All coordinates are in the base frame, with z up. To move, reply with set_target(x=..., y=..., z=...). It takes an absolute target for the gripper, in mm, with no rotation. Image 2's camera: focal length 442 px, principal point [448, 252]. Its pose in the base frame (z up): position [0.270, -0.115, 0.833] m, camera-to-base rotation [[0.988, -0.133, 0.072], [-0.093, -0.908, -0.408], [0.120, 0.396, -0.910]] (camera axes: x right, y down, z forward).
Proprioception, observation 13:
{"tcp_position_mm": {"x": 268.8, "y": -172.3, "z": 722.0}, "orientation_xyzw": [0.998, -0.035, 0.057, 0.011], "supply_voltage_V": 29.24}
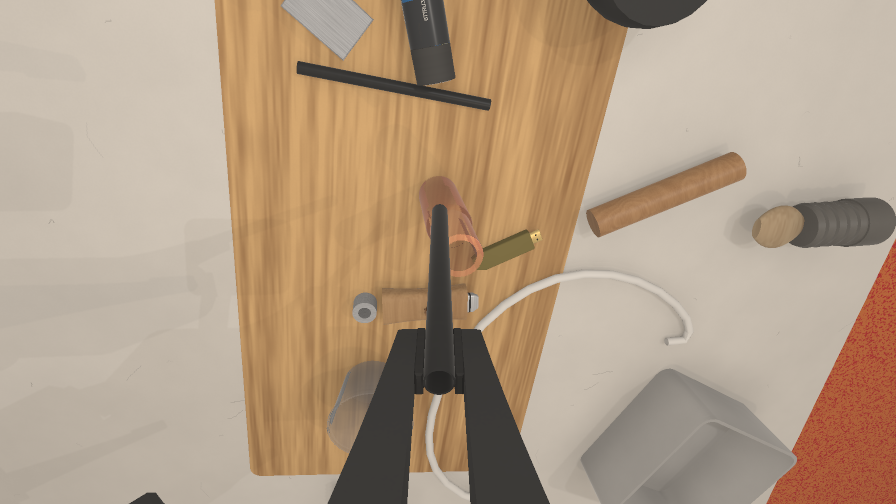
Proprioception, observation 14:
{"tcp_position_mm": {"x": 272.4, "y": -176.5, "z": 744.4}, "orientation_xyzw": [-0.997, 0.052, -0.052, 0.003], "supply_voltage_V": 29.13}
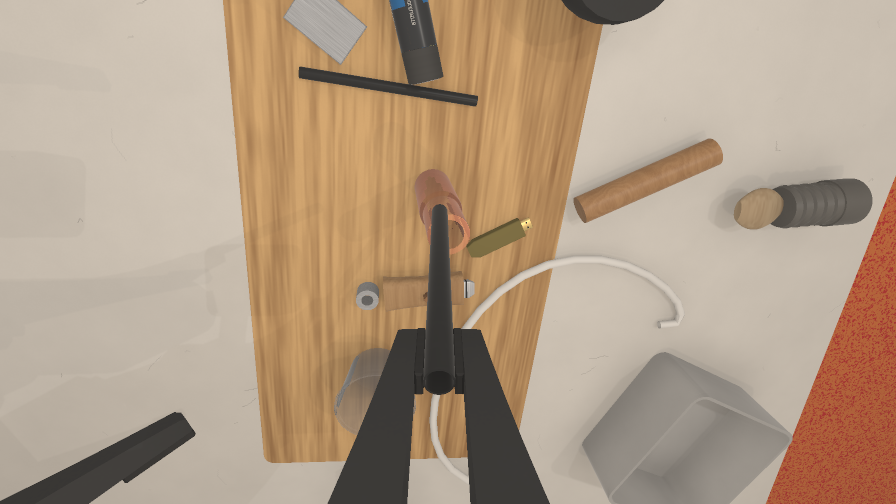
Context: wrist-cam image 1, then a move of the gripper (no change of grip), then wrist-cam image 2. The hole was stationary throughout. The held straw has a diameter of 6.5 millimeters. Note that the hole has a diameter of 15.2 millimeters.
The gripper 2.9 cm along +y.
set_target(x=272.4, y=-147.5, z=744.4)

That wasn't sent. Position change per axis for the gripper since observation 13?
{"x": 3.6, "y": -4.2, "z": 22.4}

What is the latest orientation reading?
[-0.997, 0.052, -0.052, 0.003]

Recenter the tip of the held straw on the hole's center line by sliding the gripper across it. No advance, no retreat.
set_target(x=277.2, y=-196.6, z=744.4)
